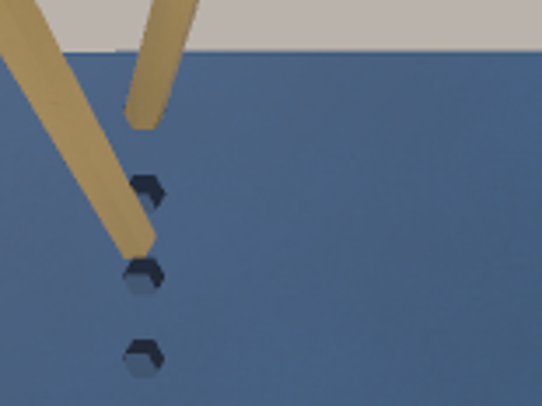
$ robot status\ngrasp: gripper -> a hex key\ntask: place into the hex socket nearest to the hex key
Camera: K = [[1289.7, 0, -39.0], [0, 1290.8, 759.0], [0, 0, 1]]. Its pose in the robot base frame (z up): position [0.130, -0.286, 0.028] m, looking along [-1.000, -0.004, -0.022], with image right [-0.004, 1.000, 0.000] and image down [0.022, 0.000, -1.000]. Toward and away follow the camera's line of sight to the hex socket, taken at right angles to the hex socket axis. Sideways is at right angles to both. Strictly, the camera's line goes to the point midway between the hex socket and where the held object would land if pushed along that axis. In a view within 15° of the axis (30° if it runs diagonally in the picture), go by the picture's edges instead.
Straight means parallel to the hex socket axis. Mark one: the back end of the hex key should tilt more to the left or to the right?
right
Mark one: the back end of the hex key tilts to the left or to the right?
left
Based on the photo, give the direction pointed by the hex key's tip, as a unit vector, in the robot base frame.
[-0.95, 0.33, 0.00]
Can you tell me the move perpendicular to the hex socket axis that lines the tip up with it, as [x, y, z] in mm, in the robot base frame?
[0.0, 2.3, -0.4]
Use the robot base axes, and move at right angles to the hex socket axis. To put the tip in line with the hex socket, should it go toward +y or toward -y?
+y
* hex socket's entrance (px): (143, 276)
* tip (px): (135, 239)
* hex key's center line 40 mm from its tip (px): (31, 54)
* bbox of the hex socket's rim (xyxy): [123, 257, 164, 295]
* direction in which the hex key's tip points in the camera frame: [0.33, -0.02, 0.94]
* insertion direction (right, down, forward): [0.00, -0.02, 1.00]
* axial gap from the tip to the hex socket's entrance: 10 mm
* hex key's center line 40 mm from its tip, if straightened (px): (204, 39)
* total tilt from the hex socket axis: 19°
